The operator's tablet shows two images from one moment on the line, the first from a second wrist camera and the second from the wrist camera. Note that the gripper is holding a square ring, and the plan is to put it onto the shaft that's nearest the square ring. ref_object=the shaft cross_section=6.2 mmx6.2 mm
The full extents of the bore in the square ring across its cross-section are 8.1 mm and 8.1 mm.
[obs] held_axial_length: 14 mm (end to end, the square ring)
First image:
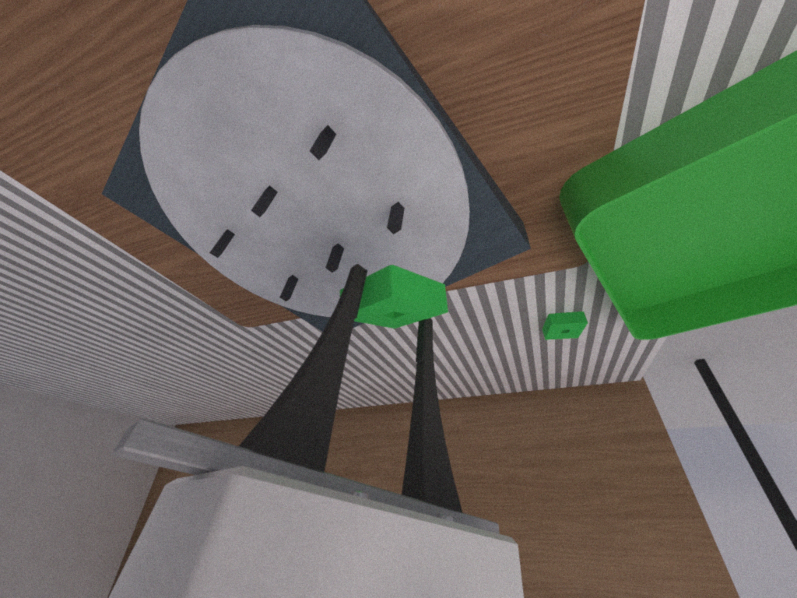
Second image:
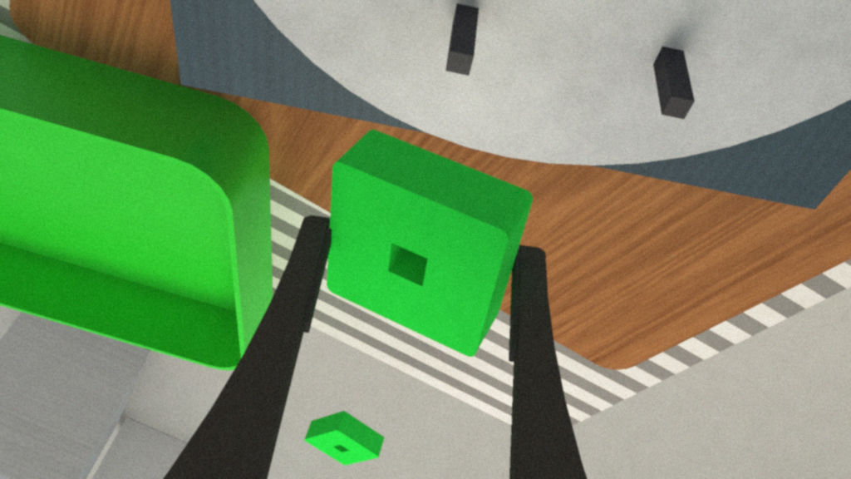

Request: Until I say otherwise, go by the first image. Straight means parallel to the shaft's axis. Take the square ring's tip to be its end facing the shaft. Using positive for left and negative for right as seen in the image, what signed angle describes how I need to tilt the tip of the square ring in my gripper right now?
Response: -11°
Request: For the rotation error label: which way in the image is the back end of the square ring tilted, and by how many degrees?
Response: Right, 11°
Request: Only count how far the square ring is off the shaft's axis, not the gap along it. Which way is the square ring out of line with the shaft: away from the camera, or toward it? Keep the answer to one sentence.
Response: It is out of line toward the camera.
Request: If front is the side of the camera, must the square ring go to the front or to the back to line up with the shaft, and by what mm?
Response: To the back, 4.9 mm.
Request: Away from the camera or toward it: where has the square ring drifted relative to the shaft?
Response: Toward it
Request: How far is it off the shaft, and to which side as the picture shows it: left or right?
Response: 4.3 mm to the right
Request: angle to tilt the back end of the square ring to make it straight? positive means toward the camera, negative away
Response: +19°
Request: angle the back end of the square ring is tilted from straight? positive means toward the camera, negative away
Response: -19°
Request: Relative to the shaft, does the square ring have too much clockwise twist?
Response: No.
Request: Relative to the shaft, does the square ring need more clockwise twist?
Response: Yes.
